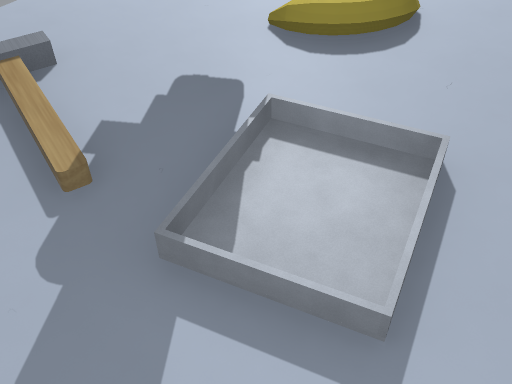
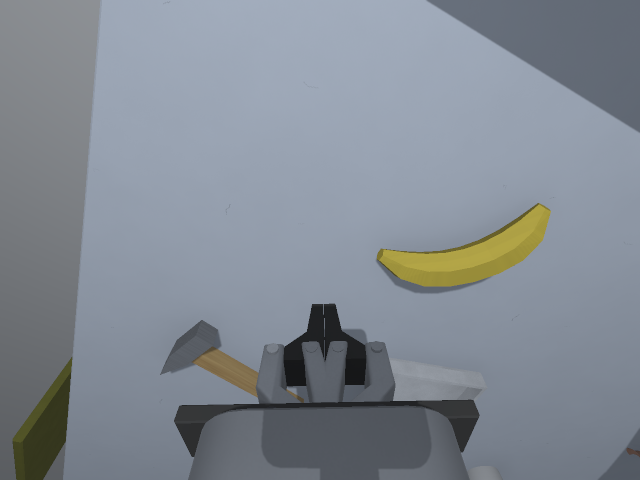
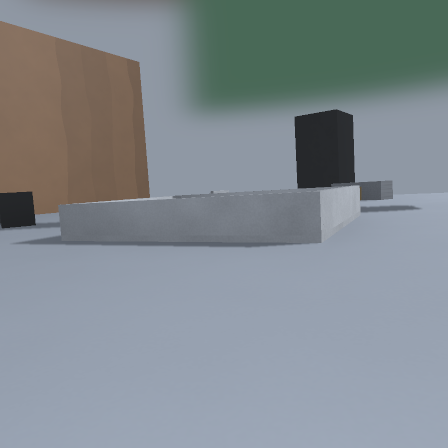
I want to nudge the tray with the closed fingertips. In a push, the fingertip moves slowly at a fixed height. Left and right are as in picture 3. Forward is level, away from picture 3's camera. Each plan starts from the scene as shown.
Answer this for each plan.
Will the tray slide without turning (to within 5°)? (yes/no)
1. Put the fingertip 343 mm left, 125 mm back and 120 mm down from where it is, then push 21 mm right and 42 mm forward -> yes
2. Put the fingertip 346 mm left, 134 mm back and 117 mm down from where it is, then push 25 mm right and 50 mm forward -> yes
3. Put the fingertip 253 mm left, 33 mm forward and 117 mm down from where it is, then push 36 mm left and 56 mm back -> yes
